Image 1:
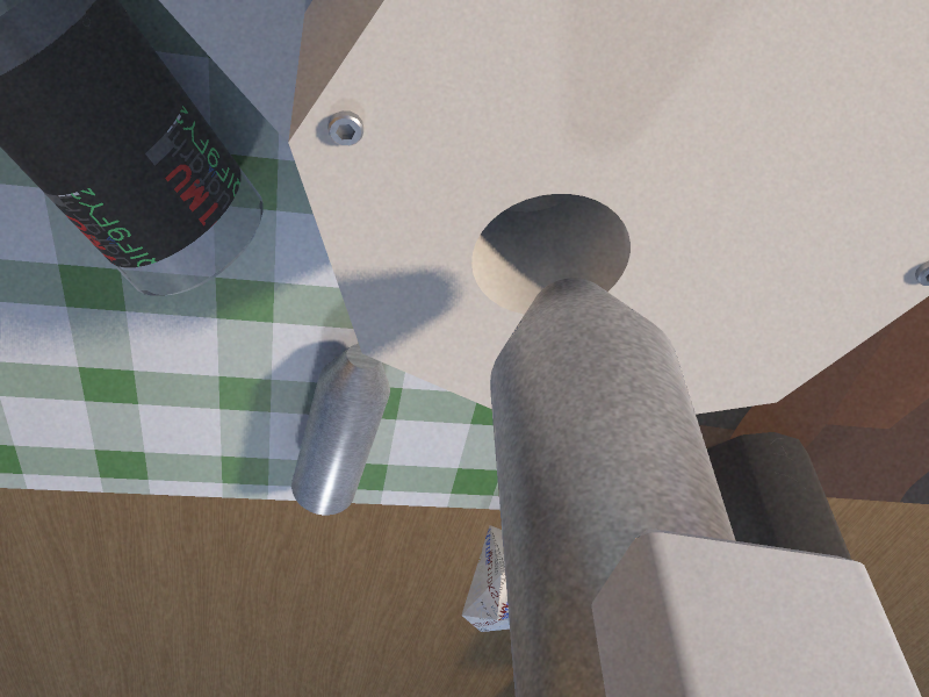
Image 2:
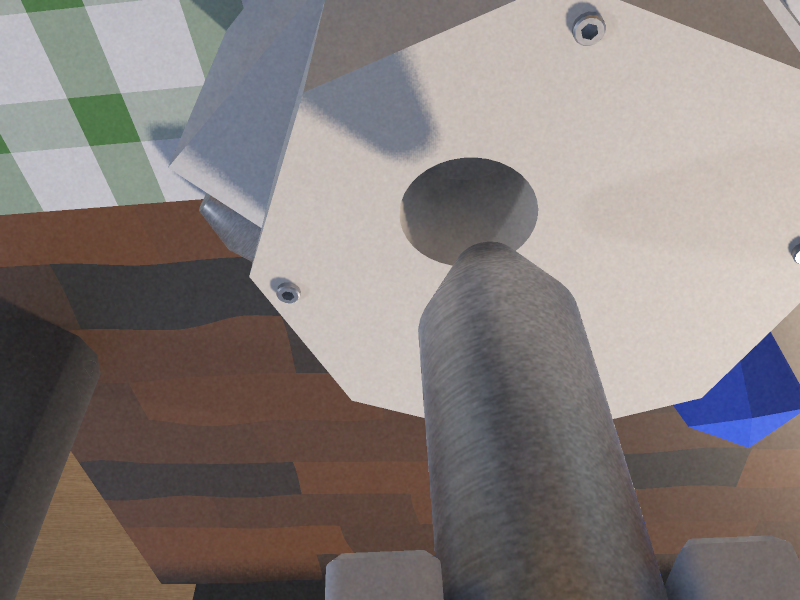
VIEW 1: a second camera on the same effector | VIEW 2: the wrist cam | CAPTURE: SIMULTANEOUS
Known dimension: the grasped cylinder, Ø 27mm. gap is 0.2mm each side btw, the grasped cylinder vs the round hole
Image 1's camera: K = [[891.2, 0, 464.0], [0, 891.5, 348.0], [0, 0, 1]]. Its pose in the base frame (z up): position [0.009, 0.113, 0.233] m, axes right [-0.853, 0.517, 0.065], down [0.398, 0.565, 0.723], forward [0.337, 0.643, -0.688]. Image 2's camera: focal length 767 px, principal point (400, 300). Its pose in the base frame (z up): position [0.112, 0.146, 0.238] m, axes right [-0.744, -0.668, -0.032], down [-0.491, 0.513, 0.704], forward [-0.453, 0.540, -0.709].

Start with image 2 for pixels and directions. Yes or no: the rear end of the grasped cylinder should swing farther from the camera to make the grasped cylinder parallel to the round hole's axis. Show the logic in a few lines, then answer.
If it were straight, the grasped cylinder would be seen about 42° from end-on
It's seen about 40° from end-on
Its rear end leans 42 - 40 = 2° closer to the camera, so its tip points farther from the camera
=> yes
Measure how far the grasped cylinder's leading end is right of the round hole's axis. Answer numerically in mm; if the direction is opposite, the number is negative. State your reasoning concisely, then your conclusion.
Tip at (487, 267), round hole at (468, 215)
Gap along the axis ≈ 15.4 mm
Pushed straight in, it lands at (483, 215)
Its miss has a component of 14.9 px right
Scale that way ≈ 5.1 px/mm
Offset = 14.9 / 5.1 = 2.9 mm
=> 2.9
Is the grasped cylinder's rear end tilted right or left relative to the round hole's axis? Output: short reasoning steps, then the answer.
Tip at (487, 267)
50 mm back along its center line: (531, 504)
If it were straight, that would be at (504, 514)
The difference has a component of 27.4 px right
At about 7.45 px/mm, that's 27.4 / 7.45 = 3.7 mm
Its rear end leans asin(3.7 / 50) = 4° that way, so its tip points left
=> right
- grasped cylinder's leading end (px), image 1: (569, 308)
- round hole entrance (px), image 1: (551, 258)
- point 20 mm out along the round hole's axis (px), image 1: (568, 342)
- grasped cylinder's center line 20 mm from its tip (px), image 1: (587, 398)
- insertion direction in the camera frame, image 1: [-0.07, -0.72, 0.69]
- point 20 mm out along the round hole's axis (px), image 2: (471, 285)
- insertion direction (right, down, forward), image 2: [0.03, -0.70, 0.71]
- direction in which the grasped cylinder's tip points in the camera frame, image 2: [-0.04, -0.67, 0.74]
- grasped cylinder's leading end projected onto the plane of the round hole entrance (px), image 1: (556, 245)
